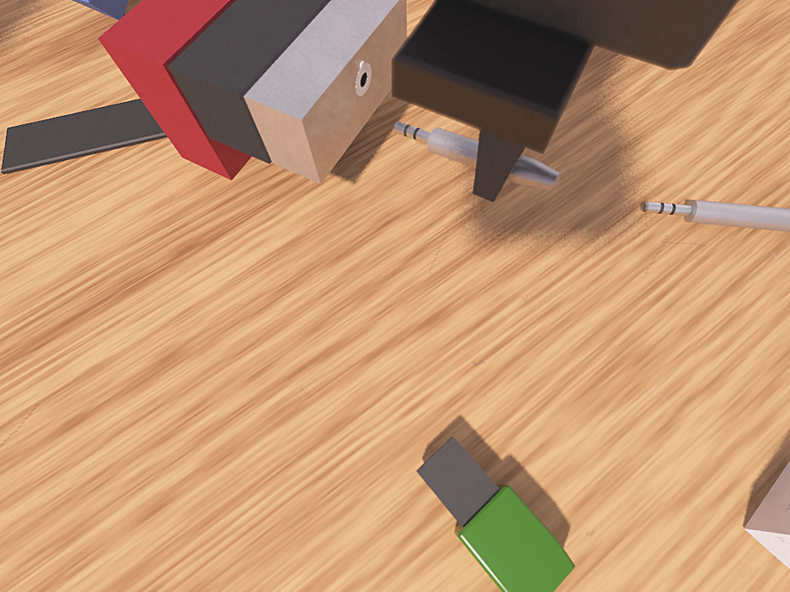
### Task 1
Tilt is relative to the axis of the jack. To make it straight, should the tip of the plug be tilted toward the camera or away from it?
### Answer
The tip should be tilted 12° toward the camera.

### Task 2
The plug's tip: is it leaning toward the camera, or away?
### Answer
away

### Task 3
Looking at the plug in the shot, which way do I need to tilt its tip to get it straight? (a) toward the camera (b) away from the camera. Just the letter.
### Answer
a

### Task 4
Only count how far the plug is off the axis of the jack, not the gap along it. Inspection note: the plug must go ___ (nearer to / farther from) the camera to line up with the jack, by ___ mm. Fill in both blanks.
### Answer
Nearer to, 9.5 mm

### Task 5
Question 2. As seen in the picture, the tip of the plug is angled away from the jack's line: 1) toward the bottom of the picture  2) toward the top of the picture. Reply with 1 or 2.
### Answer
1

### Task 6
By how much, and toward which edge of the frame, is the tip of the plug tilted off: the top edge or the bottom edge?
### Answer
2° toward the bottom edge

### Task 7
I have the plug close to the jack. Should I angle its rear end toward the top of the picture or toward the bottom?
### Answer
Bottom

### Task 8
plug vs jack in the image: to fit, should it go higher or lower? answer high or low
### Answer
high
